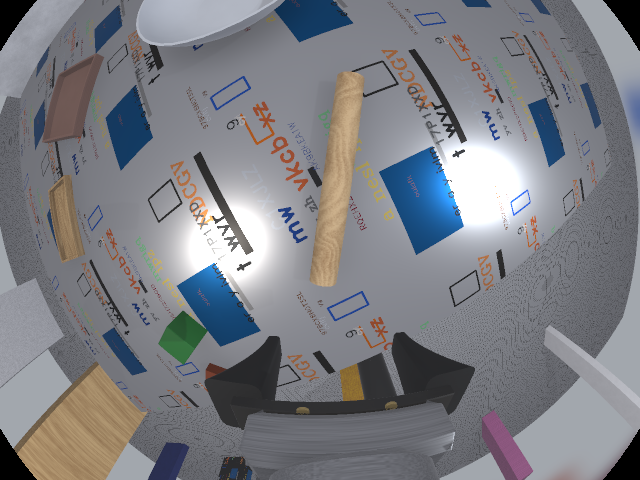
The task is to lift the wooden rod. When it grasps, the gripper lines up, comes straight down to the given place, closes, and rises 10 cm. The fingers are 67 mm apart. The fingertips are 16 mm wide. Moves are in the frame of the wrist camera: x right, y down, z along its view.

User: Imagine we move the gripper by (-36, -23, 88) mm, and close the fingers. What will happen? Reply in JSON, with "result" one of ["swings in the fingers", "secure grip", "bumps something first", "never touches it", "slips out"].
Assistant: {"result": "bumps something first"}

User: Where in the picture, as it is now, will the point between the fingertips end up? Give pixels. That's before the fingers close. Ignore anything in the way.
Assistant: (292, 282)

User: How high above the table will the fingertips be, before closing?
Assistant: 9 mm

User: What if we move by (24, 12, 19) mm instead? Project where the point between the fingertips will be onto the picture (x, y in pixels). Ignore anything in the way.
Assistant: (370, 348)

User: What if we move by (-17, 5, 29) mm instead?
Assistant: (310, 334)

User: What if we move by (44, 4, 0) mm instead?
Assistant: (408, 346)

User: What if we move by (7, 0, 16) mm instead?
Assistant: (346, 335)

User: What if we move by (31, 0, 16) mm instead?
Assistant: (381, 333)

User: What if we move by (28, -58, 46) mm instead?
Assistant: (370, 246)

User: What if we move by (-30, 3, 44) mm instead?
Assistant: (294, 324)

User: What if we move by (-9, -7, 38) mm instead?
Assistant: (321, 315)
